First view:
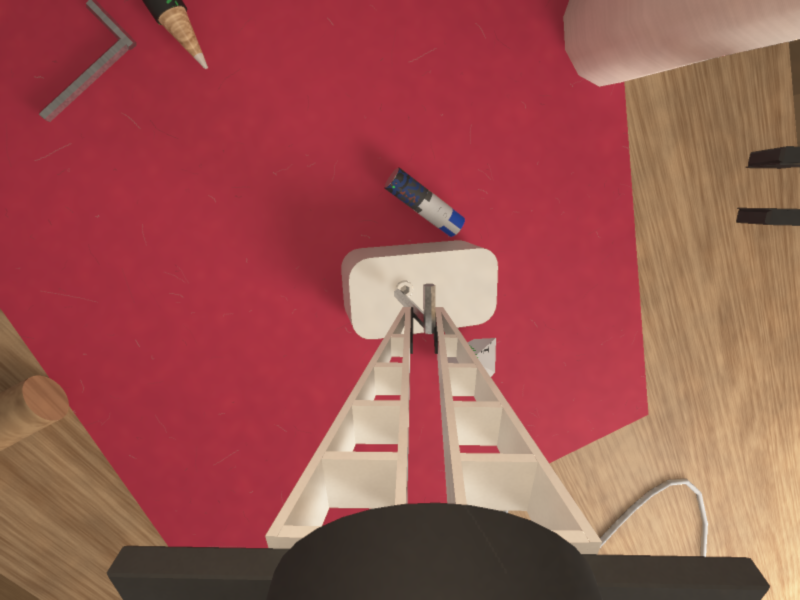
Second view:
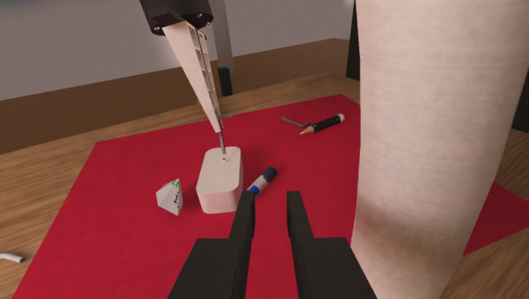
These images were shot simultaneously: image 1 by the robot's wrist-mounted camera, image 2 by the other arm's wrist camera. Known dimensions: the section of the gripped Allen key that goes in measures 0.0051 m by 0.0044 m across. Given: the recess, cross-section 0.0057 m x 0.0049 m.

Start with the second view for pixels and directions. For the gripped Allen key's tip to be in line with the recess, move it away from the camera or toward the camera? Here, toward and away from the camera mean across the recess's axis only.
toward

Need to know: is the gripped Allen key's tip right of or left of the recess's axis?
right

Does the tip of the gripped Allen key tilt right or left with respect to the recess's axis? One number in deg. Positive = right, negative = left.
0.0

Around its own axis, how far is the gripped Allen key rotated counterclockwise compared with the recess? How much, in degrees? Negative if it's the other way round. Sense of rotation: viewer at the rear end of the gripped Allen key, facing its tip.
0.0

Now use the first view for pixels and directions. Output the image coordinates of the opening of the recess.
(405, 290)

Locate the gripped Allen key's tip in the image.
(397, 293)

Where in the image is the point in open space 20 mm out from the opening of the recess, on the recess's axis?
(416, 300)

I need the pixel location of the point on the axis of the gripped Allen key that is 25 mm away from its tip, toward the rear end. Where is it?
(411, 307)

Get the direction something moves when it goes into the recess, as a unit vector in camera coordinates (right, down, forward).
[-0.28, -0.28, 0.92]

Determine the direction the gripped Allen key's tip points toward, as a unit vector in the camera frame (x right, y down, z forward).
[-0.28, -0.28, 0.92]

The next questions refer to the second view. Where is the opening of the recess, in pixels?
(224, 158)

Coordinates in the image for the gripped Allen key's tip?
(224, 153)

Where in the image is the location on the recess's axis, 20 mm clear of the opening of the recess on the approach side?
(221, 145)

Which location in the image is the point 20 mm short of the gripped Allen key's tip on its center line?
(221, 140)

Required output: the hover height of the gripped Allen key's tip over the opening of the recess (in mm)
4

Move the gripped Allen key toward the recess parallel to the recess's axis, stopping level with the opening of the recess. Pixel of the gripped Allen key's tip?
(224, 156)

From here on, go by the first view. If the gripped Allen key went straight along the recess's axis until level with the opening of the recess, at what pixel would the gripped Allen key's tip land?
(395, 291)

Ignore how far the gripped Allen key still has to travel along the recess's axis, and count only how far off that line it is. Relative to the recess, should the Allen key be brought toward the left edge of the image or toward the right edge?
It should be brought toward the right edge.

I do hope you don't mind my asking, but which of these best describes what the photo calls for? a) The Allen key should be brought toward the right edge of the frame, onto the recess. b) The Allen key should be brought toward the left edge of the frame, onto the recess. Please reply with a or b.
a
